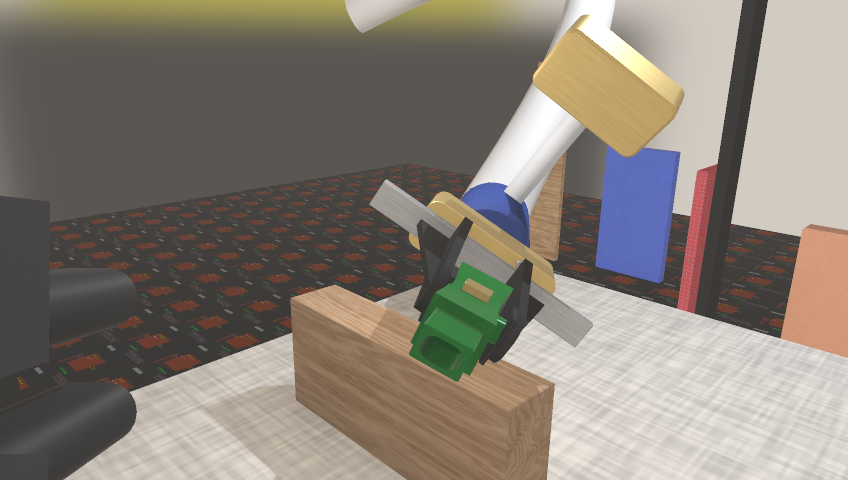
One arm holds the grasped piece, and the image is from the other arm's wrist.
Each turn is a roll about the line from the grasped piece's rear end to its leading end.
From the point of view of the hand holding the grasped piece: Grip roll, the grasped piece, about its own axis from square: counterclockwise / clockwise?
clockwise

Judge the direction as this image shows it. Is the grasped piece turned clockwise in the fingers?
no

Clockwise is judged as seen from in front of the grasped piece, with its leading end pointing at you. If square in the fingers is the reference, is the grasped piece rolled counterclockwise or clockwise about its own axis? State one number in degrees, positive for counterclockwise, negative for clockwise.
9.3
